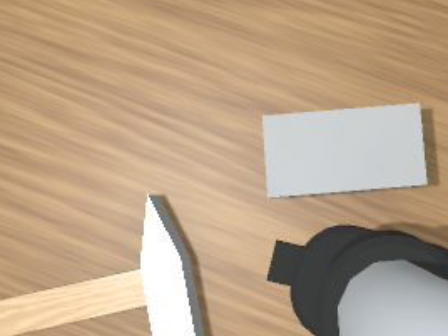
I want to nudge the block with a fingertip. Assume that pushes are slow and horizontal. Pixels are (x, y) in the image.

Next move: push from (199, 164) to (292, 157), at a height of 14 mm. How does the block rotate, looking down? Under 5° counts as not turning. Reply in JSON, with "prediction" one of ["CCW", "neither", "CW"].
{"prediction": "neither"}
